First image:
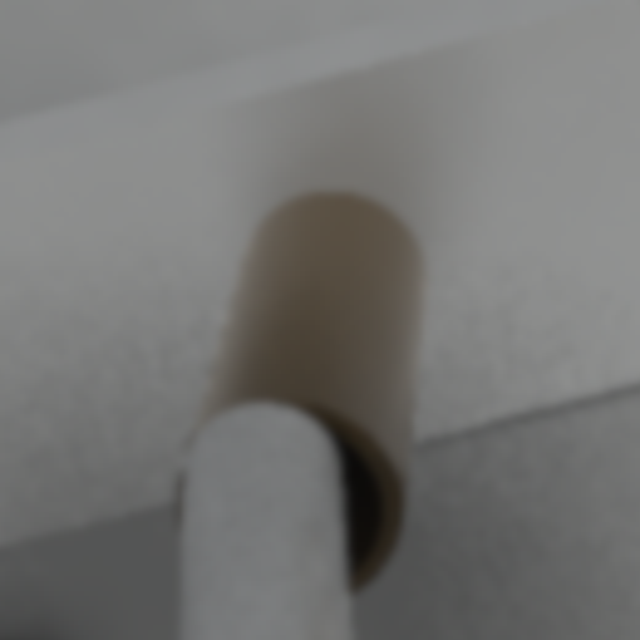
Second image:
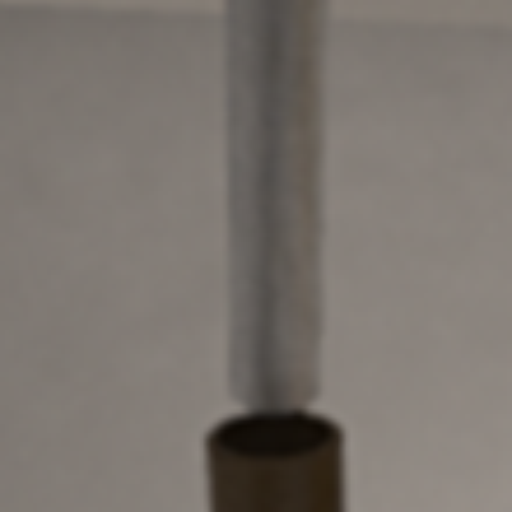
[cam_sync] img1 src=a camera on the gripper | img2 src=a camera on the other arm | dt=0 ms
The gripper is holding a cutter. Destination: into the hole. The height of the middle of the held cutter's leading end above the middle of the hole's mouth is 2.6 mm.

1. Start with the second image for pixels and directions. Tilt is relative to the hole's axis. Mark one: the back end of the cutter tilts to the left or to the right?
right
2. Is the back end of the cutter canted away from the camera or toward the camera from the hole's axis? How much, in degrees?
Toward, 7 degrees
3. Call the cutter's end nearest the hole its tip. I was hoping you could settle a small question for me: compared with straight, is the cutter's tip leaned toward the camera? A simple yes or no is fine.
No
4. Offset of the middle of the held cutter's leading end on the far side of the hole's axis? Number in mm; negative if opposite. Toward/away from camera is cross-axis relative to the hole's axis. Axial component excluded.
4.7
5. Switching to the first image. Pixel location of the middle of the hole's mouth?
(289, 509)
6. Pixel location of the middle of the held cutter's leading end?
(261, 465)
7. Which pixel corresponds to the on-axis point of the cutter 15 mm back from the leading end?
(264, 575)
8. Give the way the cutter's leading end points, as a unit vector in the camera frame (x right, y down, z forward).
[-0.09, -0.44, 0.89]
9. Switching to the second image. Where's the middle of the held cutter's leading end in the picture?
(274, 397)
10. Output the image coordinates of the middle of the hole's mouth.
(274, 434)
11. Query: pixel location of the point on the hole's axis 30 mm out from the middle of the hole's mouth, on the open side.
(263, 177)
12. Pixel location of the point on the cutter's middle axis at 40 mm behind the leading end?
(277, 63)
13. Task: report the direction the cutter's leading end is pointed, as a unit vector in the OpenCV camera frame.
[-0.04, 0.88, 0.48]
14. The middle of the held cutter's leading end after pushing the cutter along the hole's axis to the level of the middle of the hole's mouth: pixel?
(275, 418)
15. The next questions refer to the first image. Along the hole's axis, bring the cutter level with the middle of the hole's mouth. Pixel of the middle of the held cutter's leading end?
(264, 451)
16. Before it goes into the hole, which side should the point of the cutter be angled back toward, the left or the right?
It should be angled back toward the right.
